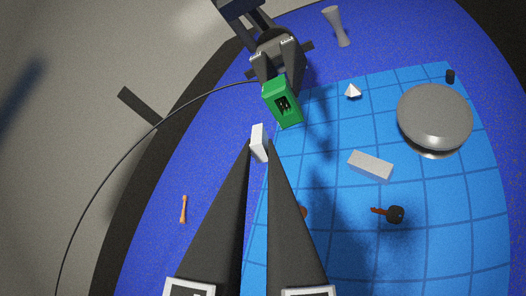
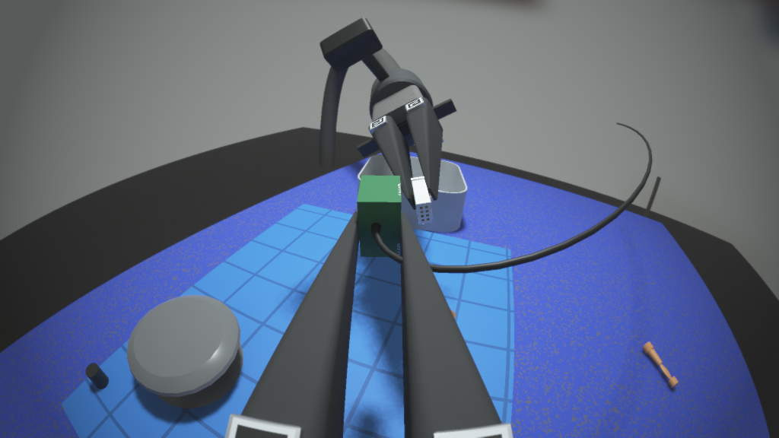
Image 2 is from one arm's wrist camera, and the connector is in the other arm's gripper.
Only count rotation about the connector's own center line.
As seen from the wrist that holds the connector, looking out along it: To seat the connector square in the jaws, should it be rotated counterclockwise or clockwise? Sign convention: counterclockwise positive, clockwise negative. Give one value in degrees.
-19.1
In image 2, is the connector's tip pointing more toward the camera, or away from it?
Toward
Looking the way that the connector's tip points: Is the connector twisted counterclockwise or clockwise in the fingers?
Counterclockwise
